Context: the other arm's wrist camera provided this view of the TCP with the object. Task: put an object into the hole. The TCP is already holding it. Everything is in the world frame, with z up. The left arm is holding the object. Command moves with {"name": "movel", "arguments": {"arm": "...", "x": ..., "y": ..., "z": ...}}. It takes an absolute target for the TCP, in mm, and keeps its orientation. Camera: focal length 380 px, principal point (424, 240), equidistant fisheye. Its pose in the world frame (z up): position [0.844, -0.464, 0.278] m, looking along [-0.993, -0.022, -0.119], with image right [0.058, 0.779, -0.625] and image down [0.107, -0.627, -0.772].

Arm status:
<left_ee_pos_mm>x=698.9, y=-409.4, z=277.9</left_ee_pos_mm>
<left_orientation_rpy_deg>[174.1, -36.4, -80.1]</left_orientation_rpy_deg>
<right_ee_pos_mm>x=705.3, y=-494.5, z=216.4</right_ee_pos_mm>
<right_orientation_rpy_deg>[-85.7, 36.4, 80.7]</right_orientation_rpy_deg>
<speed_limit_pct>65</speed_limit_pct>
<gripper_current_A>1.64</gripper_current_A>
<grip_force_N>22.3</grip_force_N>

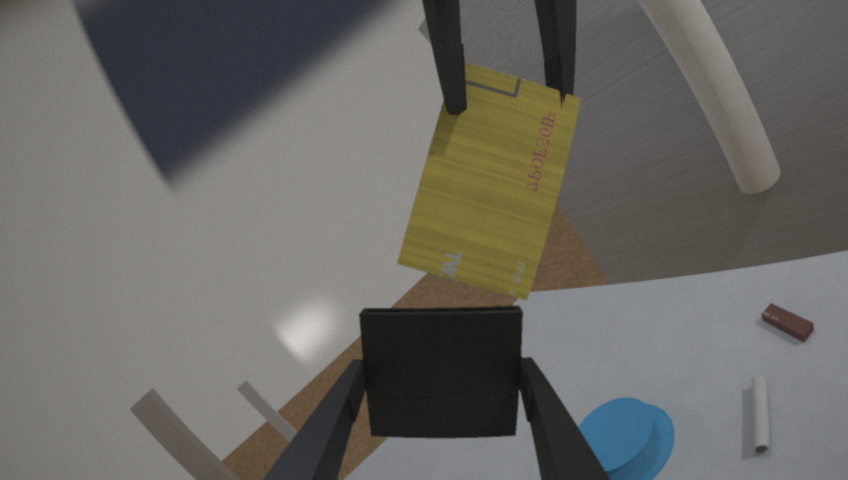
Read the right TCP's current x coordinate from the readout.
705.3
